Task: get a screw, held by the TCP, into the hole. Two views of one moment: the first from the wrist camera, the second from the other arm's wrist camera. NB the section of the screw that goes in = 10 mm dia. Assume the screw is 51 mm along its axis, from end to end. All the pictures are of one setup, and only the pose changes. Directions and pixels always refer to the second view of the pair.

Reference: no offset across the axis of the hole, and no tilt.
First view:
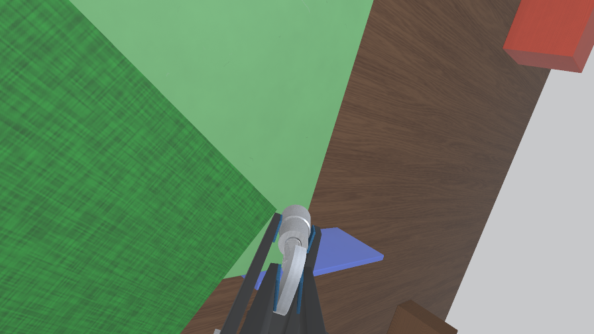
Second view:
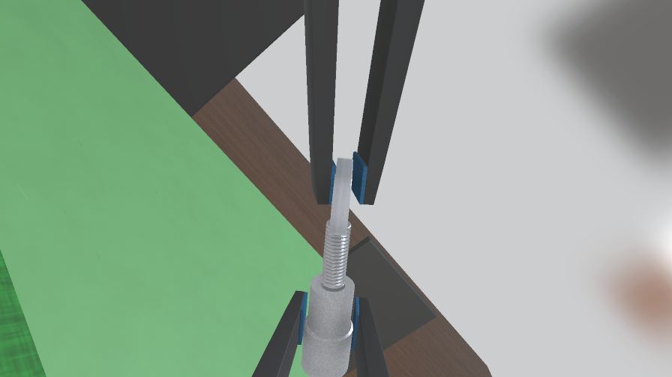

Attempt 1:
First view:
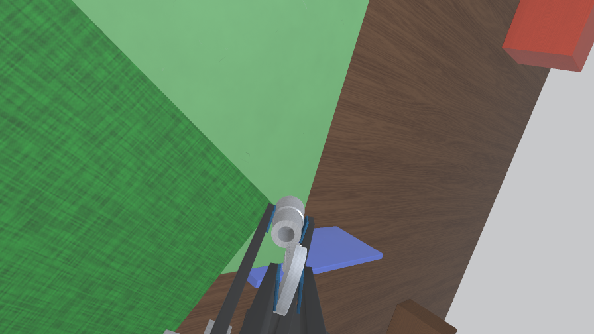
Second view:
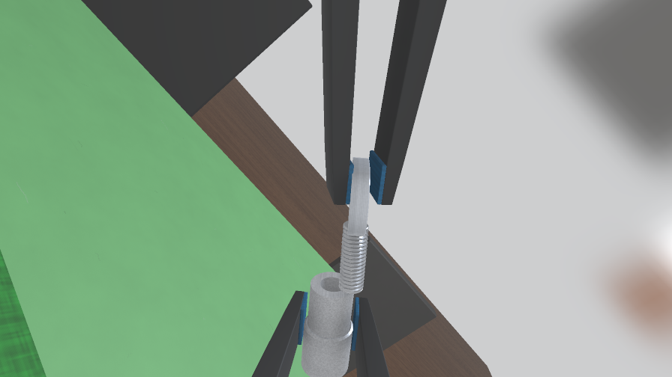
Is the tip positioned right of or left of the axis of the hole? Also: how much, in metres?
right, 0.0075 m
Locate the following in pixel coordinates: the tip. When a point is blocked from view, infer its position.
(350, 287)
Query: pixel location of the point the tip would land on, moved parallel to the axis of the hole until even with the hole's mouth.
(350, 294)
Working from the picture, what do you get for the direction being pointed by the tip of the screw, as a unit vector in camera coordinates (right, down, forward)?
[-0.06, 0.94, 0.34]
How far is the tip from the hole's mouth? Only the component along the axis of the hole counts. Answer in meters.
0.0035 m

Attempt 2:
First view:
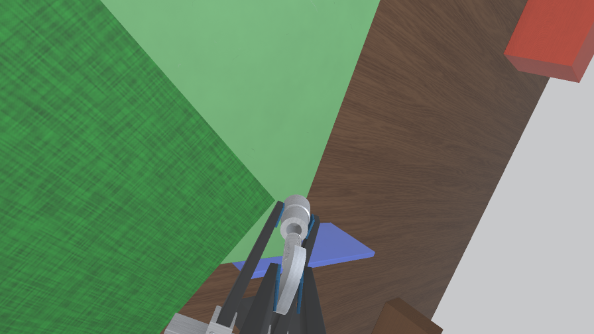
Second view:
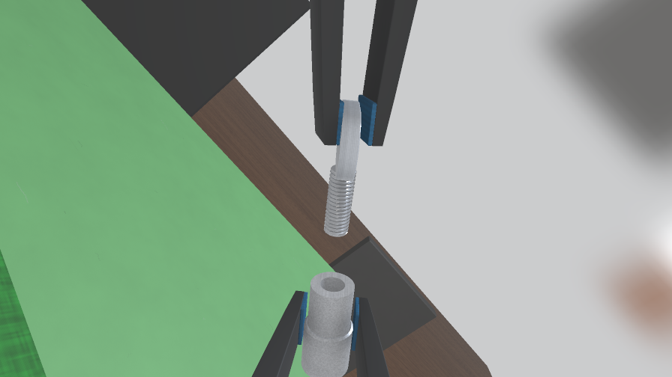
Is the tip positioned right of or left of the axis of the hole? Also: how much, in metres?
left, 0.0009 m
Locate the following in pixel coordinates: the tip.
(335, 230)
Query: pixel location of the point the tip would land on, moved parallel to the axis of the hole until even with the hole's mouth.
(331, 278)
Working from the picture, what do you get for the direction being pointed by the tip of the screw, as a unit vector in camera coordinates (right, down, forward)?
[-0.10, 0.88, 0.46]
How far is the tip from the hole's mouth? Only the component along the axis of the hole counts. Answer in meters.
0.0228 m

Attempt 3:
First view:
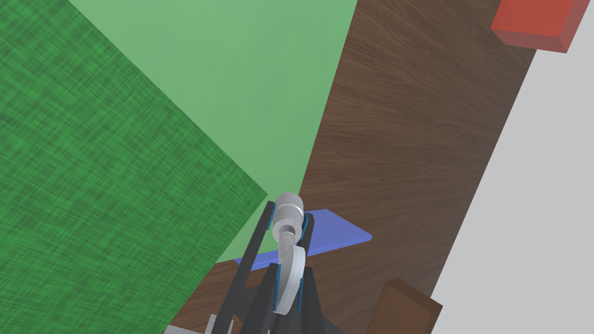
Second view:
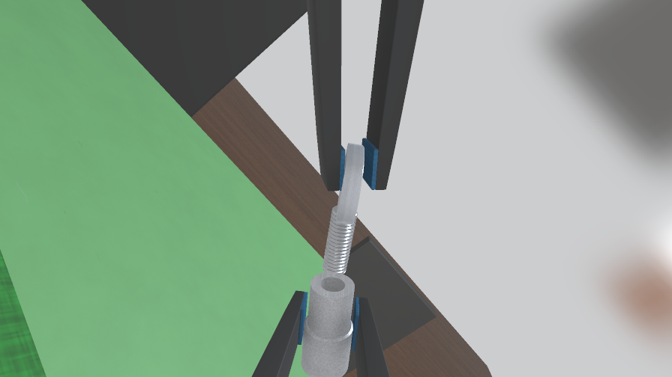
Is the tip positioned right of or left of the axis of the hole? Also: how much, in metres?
0.0000 m
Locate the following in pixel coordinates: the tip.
(334, 268)
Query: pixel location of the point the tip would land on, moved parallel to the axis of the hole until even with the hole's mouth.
(332, 284)
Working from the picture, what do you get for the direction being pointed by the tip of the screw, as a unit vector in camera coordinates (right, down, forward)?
[-0.15, 0.89, 0.43]
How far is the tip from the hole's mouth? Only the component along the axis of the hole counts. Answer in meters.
0.0076 m

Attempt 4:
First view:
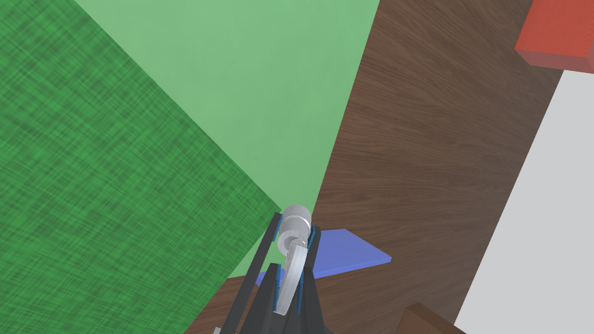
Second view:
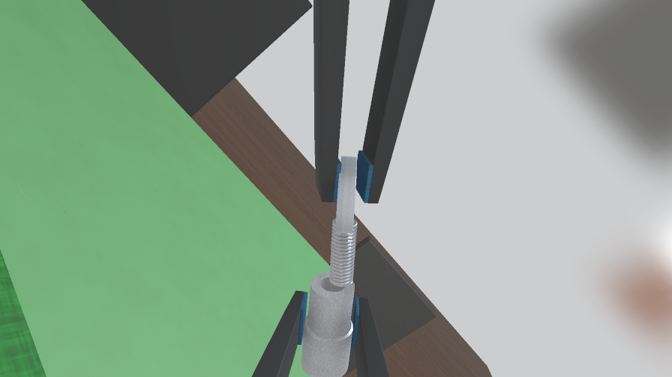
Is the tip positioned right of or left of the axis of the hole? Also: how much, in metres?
right, 0.0033 m
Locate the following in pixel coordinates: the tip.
(341, 280)
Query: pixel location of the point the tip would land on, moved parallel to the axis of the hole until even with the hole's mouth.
(340, 284)
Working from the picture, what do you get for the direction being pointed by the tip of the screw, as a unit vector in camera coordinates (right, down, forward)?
[-0.05, 0.92, 0.39]
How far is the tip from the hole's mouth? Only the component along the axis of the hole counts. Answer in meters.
0.0018 m

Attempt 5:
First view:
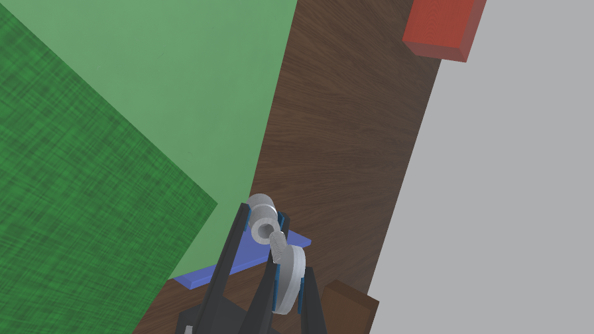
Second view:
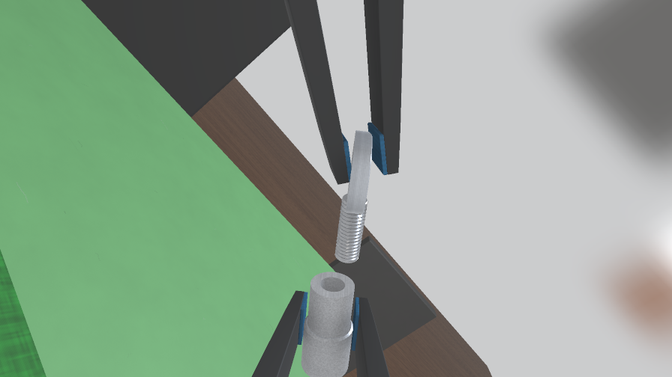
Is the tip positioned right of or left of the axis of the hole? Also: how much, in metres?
right, 0.0045 m
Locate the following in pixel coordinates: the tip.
(346, 256)
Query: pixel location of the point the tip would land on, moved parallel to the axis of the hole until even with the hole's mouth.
(343, 281)
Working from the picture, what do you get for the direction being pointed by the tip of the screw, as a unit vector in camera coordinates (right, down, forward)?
[-0.10, 0.86, 0.49]
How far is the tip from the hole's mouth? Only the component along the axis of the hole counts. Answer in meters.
0.0125 m
